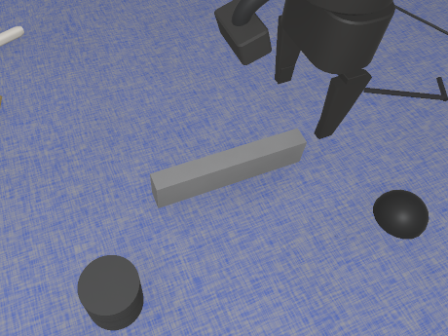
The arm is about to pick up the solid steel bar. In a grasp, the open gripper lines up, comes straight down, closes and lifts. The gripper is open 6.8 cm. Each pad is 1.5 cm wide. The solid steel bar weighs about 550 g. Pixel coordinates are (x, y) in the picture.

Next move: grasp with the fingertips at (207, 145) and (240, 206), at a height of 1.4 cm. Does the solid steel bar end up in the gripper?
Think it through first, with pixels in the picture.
Way in: clear.
The fingers overlap it by 1.6 cm from their tips.
Width at the pads: 1.6 cm
Once gripped, the pads press on it head-on.
Weight: about 550 g
Center of mass: (229, 167), 0.8 cm horizontally from the middle of where it's gripped
The pads can hold that.
Answer: Yes.
